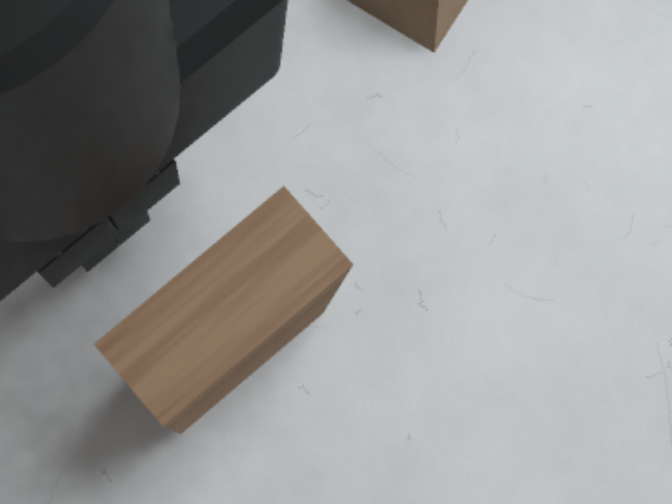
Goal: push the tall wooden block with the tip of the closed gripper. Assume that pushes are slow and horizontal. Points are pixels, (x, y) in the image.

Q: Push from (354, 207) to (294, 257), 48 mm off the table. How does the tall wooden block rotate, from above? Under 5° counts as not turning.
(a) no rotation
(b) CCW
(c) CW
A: a
